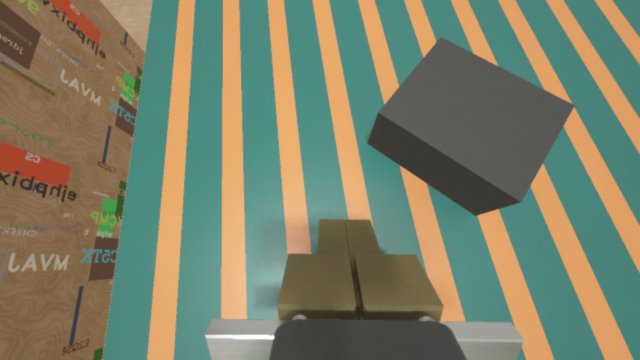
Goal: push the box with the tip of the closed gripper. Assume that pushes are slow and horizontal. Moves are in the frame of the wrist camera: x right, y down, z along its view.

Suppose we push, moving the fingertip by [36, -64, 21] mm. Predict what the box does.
It slides, and turns clockwise by about 30° (seen from above).

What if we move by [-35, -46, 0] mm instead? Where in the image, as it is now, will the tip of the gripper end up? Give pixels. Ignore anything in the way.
[280, 141]

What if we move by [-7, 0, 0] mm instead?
[331, 225]

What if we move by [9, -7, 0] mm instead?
[361, 212]
